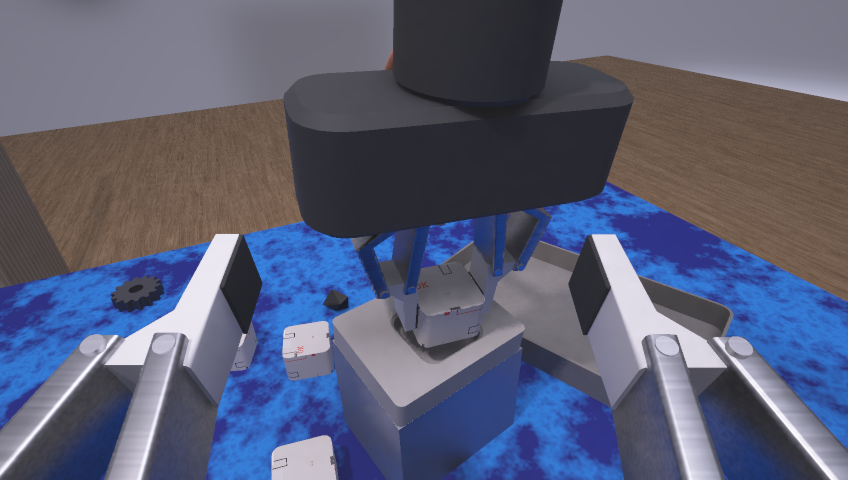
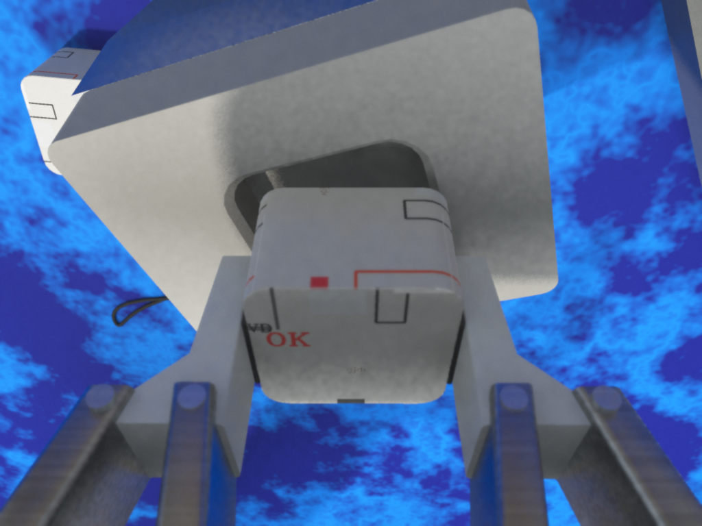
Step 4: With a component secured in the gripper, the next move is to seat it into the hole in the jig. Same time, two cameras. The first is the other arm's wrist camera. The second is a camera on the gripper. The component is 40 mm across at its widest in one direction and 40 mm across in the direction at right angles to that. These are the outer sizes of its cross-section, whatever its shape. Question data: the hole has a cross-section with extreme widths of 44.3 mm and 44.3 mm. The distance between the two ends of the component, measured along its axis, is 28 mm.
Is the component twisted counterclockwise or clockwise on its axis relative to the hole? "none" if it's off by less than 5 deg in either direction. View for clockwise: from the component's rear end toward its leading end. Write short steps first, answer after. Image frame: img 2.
Across its leading end, its midline runs from x=267, y=253 to x=439, y=254
Matched to the hole, that would run from x=274, y=271 to x=438, y=235
So it's rolled about 17° clockwise
Final answer: clockwise

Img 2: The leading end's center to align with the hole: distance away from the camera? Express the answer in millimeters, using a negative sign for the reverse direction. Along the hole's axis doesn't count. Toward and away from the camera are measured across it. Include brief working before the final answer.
Img 2: leading end at x=353, y=253, hole at x=346, y=236
Img 1: leading end at x=439, y=318, hole at x=436, y=325
Let g be the gap along the axis, d the offset away from img 2's camera, and s the offset to the right in img 2
s ≈ 1.9 mm
In img 2 it looks 4.1 mm out along the axis: 0.7 g + 0.72 d - 0.01 s = 4.1
In img 1 it looks 4.8 mm out along the axis: 0.67 g - 0.68 d + 0.3 s = 4.8
Solving: g = 6.1 mm, d = -0.2 mm
Final answer: 0.2

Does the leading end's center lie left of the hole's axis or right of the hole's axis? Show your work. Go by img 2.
Leading end at x=353, y=253, hole at x=346, y=236
Gap along the axis ≈ 6.1 mm
Pushed straight in, it lands at x=354, y=235
Its miss has a component of 7.9 px right
Scale that way ≈ 4.17 px/mm
Offset = 7.9 / 4.17 = 1.9 mm
Final answer: right
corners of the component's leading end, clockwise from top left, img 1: x=400, y=303, x=456, y=291, x=481, y=334, x=421, y=349
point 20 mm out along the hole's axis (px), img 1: x=438, y=303
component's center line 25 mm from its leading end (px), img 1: x=443, y=289
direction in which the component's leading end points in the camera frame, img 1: [-0.05, 0.80, 0.60]
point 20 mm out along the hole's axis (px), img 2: x=343, y=300
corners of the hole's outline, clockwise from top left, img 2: x=220, y=188, x=415, y=139, x=454, y=277, x=294, y=307
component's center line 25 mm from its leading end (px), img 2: x=353, y=342
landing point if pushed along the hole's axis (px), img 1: x=439, y=325

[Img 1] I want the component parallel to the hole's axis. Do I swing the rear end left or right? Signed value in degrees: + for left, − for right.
1
